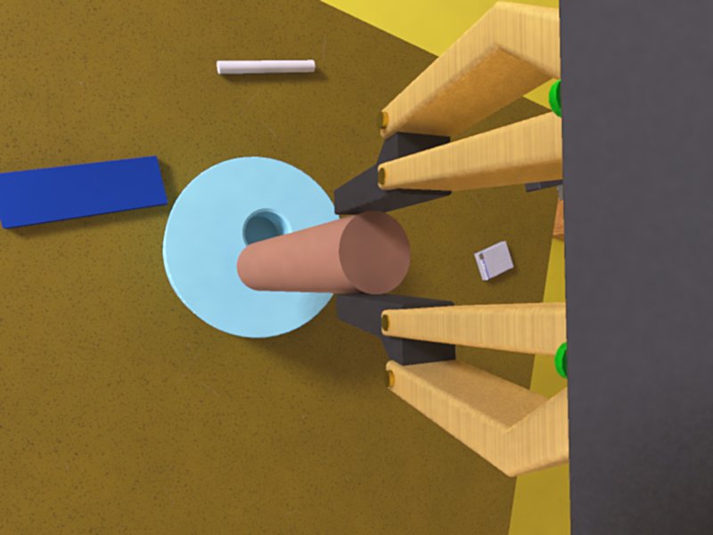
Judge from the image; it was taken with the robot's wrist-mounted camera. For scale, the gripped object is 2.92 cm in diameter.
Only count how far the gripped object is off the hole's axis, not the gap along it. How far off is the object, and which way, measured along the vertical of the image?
23 mm toward the bottom
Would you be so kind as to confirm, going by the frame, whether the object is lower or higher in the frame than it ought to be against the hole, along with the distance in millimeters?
Lower, 23 mm
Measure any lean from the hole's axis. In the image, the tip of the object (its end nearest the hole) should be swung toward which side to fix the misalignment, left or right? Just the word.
right
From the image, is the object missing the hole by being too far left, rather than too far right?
Yes
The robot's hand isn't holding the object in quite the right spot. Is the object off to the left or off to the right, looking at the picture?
It's off to the left.
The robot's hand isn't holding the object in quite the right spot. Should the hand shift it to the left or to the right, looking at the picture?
It should shift it to the right.
